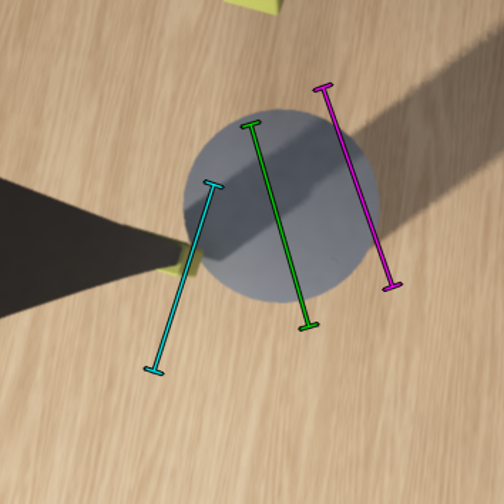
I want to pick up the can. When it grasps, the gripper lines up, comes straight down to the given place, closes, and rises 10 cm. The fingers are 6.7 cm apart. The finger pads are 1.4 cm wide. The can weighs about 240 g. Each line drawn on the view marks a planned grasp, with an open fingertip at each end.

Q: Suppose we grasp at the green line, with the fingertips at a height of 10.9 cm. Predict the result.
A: It's held firmly, and lifts cleanly.
